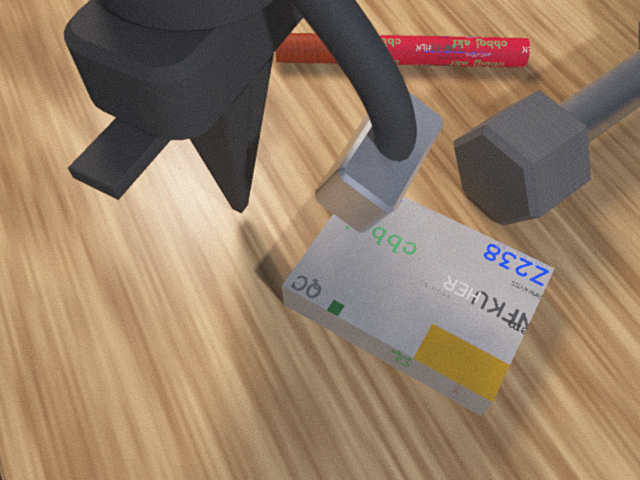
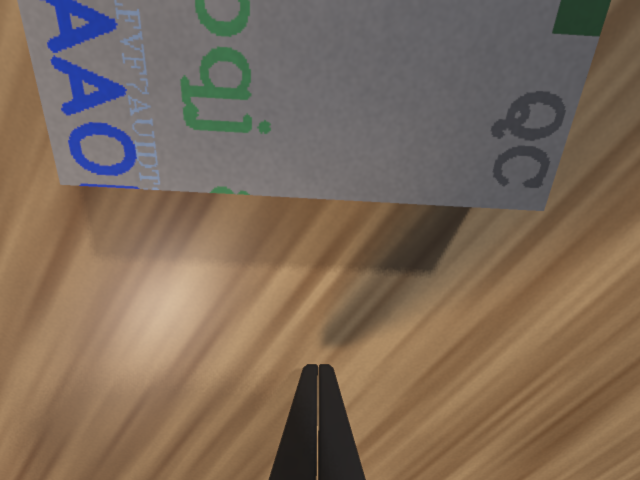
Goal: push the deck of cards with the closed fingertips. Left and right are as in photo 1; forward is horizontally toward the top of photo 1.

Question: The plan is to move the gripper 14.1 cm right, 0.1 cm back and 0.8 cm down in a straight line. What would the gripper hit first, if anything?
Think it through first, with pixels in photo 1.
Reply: Path of the gripper's tip: (240, 208) to (532, 220)
Height above the table: 0.6 cm to -0.2 cm
After 4.5 cm, a finger hits the deck of cards at (340, 203).
Answer: The deck of cards
